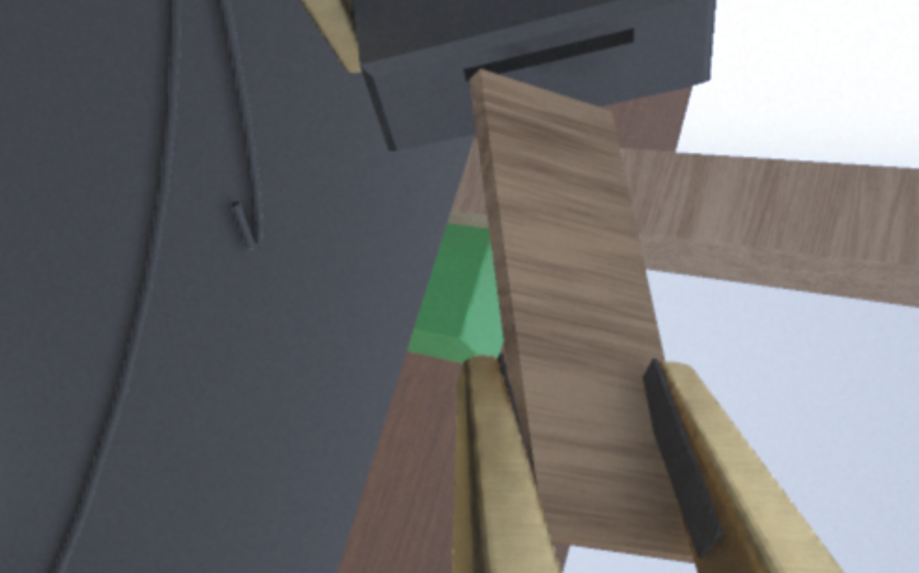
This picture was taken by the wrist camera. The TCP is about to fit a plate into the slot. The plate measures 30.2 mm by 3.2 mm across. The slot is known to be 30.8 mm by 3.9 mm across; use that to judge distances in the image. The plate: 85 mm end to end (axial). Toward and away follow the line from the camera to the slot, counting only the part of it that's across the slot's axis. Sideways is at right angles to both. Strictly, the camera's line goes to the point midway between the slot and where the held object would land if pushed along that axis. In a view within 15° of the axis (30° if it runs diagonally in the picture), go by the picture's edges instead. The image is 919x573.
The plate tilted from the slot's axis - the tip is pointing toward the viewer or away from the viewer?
Toward
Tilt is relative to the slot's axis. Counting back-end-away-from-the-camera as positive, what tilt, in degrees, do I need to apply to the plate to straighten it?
-3 degrees
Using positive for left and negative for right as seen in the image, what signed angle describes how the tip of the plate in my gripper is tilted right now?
-2°
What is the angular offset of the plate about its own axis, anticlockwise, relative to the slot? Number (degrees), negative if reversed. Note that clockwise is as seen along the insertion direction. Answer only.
-43
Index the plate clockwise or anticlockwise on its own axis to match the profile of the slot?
Anticlockwise
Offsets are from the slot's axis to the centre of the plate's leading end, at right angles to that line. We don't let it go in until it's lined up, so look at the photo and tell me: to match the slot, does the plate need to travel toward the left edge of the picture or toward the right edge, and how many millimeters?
Toward the right edge, 2.5 mm
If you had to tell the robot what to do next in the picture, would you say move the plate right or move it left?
I'd say move it right.
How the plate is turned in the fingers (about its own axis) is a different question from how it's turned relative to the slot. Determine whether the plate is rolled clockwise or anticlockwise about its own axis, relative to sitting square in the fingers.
Clockwise
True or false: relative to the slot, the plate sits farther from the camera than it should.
True
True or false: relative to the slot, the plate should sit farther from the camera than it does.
False
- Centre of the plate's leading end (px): (541, 94)
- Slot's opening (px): (547, 56)
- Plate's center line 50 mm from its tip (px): (583, 333)
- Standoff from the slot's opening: 7.3 mm
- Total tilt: 4°
